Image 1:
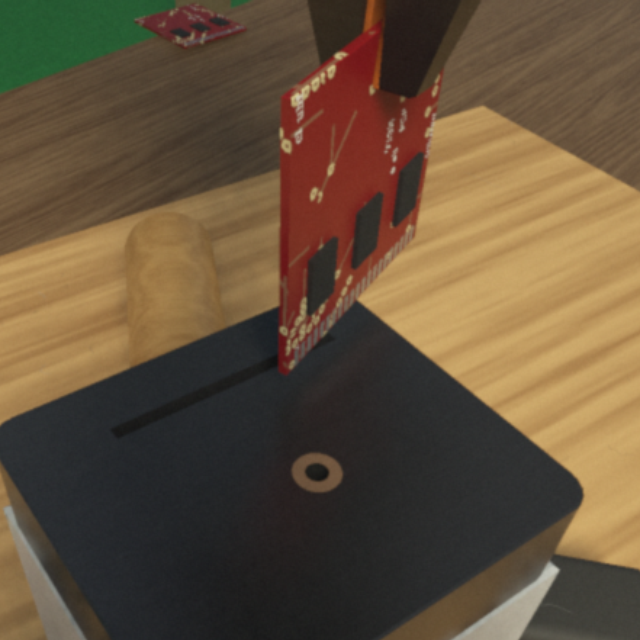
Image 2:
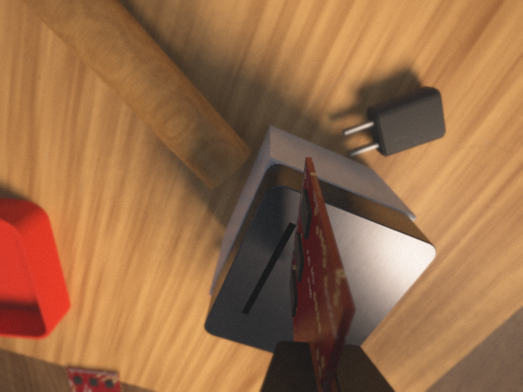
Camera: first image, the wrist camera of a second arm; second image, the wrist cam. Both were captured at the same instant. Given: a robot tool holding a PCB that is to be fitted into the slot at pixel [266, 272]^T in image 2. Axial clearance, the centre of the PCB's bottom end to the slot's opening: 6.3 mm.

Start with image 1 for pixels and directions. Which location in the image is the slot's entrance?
(229, 381)
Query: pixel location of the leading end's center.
(351, 300)
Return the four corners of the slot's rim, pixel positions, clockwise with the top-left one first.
(109, 429), (327, 331), (336, 339), (117, 439)
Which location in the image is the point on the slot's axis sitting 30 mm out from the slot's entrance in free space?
(231, 233)
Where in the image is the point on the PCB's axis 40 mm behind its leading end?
(373, 88)
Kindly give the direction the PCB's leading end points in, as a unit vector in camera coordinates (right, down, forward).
[0.03, 0.61, 0.79]
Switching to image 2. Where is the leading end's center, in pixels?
(299, 223)
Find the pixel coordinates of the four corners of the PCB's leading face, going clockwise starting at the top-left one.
(305, 157), (311, 158), (294, 273), (289, 273)
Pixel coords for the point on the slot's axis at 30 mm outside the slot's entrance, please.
(265, 345)
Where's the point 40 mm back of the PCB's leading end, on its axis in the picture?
(315, 346)
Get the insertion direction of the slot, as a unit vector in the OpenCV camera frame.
[0.02, -0.42, 0.91]
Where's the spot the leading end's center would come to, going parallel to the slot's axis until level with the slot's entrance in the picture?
(297, 213)
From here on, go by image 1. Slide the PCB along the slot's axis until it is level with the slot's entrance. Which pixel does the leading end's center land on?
(347, 326)
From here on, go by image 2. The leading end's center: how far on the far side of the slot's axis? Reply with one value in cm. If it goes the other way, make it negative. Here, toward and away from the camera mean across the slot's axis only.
-2.44
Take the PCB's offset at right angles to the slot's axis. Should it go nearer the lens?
No
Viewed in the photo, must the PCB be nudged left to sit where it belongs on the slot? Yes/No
Yes
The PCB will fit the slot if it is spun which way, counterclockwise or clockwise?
clockwise
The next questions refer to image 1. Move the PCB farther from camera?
No
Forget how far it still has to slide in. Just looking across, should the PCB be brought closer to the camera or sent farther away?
closer
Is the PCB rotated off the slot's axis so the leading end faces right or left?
right
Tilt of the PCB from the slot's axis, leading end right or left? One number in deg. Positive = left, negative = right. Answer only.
-2.6
